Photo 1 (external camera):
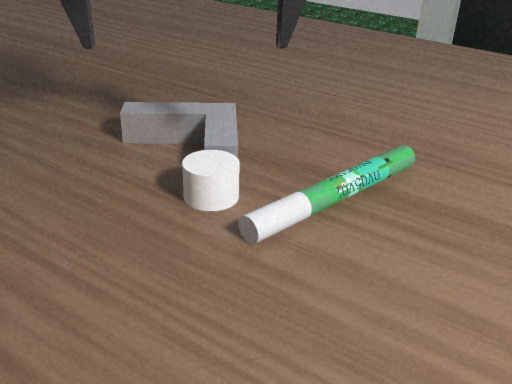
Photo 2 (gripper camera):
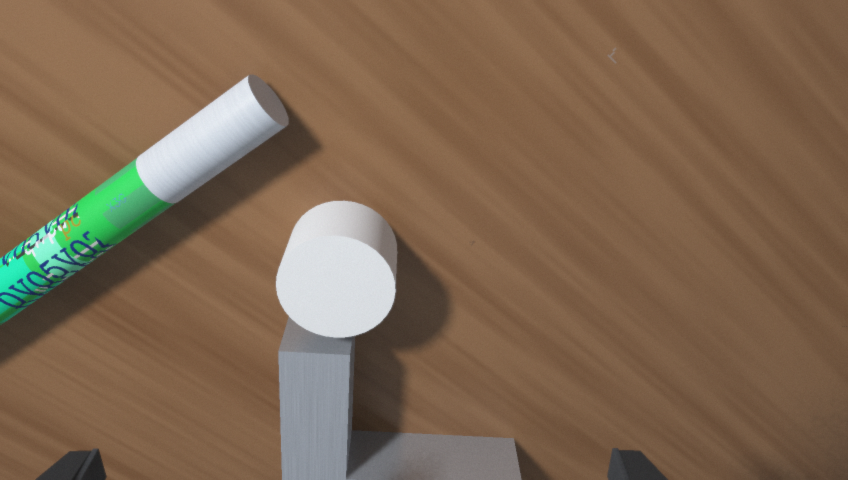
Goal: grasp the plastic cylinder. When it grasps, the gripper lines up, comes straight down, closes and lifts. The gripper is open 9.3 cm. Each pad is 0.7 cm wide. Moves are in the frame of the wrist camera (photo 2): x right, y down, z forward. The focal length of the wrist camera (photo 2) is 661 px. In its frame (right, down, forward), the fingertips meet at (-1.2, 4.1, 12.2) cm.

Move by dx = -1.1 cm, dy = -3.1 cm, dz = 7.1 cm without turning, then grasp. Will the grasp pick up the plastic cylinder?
Yes

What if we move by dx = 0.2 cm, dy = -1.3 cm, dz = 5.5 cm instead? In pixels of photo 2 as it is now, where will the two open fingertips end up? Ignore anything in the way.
(211, 345) and (559, 346)
